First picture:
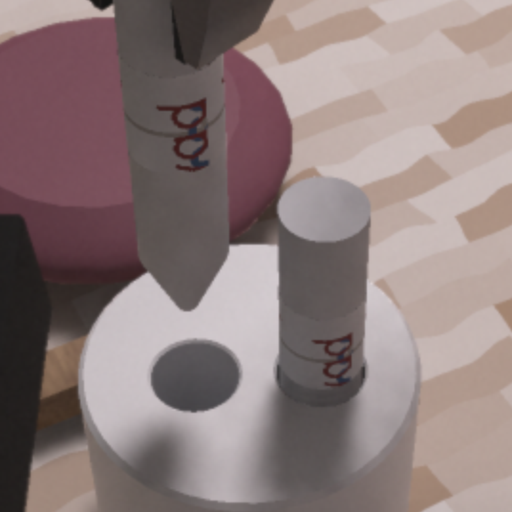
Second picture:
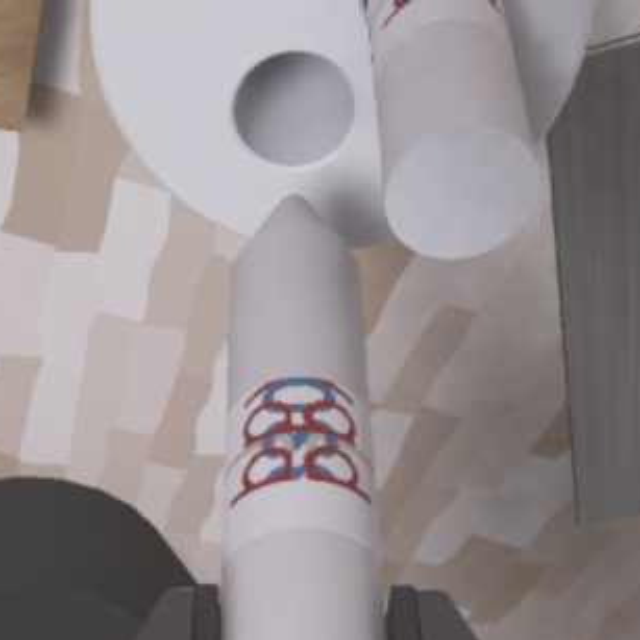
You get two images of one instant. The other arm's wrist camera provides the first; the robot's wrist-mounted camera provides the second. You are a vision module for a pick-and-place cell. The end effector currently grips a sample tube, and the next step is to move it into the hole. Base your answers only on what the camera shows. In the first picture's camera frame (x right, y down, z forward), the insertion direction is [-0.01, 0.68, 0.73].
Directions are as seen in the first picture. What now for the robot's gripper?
It's lined up and straight, so guide it straight in.
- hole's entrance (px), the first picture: (194, 374)
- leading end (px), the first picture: (187, 303)
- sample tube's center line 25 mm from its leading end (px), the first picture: (180, 202)
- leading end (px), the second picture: (293, 207)
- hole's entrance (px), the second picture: (294, 114)
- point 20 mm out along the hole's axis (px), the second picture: (295, 205)
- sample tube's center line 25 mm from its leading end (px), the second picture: (296, 343)
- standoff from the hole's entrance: 20.1 mm
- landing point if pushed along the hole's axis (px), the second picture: (292, 115)
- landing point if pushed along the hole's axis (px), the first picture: (193, 374)

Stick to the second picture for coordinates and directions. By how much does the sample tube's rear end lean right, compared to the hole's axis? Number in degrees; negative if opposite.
0

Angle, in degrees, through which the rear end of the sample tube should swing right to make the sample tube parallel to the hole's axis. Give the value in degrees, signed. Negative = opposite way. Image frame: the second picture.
0
